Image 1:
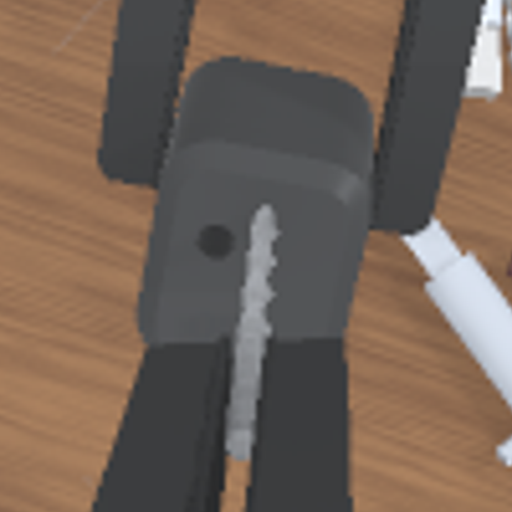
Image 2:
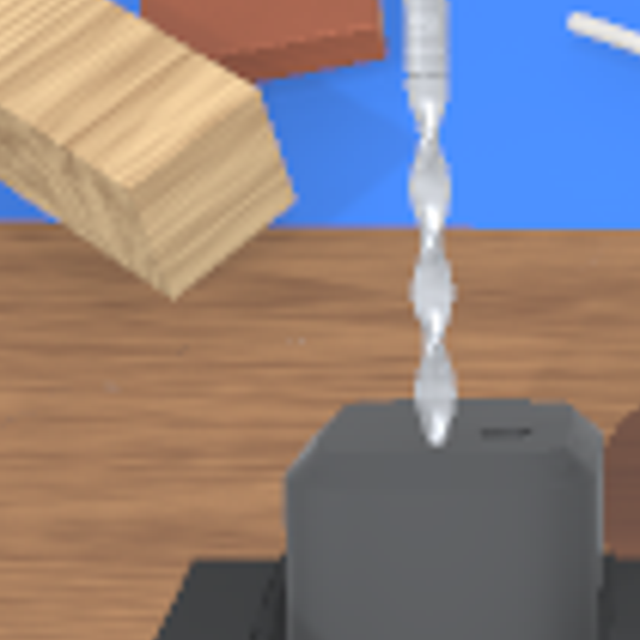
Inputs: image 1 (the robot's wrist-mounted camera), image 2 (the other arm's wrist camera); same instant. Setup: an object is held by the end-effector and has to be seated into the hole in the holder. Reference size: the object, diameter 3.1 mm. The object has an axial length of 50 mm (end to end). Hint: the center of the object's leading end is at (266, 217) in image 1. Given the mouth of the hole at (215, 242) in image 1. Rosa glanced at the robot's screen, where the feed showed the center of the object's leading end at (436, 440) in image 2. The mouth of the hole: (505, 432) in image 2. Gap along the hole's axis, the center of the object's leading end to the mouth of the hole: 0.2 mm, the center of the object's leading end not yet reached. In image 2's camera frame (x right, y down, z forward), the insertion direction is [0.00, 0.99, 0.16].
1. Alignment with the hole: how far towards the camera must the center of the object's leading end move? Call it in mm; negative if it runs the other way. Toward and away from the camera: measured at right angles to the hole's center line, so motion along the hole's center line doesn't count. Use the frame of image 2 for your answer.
-4
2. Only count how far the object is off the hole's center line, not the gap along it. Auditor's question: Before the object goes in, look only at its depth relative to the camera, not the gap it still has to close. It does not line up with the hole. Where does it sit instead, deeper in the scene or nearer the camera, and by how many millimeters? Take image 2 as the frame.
Nearer the camera, 4 mm
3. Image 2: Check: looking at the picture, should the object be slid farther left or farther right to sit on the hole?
Farther right
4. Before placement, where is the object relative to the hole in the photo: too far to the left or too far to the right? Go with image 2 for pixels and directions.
It's too far to the left.
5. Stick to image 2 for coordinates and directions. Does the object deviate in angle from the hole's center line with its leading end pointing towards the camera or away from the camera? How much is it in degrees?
2.0 degrees away
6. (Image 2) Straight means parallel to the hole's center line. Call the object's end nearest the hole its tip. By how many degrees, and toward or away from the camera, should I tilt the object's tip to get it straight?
2.0 degrees, toward the camera.
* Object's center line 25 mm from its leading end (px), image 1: (255, 319)
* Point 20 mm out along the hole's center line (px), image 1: (200, 329)
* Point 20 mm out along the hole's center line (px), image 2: (502, 175)
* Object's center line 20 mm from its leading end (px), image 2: (429, 177)
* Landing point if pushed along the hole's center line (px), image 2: (436, 442)
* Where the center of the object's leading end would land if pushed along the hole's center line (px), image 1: (266, 217)
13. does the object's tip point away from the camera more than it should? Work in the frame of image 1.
yes
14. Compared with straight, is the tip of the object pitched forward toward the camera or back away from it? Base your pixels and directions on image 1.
The tip is pitched back away from the camera.
